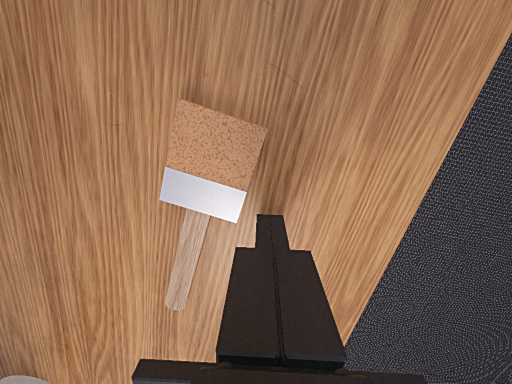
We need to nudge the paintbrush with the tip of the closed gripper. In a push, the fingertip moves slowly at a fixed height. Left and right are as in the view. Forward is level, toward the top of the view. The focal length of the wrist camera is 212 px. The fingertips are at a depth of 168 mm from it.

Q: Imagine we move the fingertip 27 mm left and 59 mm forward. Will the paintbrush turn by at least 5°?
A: Yes

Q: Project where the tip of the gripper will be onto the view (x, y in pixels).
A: (232, 146)

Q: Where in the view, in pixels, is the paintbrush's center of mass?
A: (202, 203)
